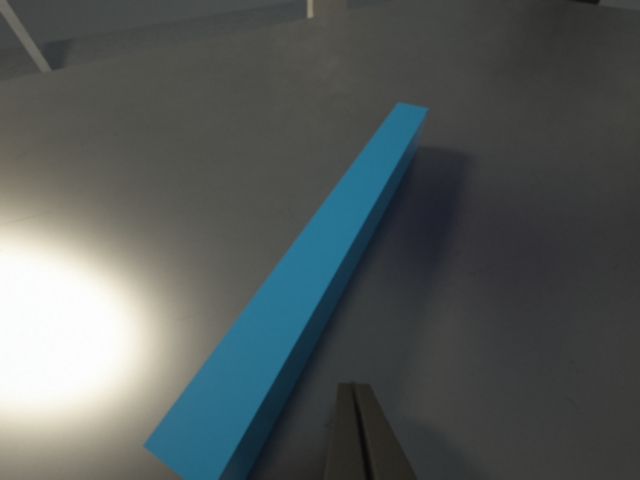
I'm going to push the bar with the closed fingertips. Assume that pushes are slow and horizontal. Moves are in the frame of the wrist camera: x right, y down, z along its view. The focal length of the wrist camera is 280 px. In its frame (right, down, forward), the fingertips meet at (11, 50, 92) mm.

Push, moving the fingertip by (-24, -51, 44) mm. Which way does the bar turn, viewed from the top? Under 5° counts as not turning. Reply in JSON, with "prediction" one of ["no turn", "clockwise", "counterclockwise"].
{"prediction": "clockwise"}

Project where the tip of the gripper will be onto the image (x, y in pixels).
(292, 239)

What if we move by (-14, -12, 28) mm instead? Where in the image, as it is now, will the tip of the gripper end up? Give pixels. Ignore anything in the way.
(311, 330)
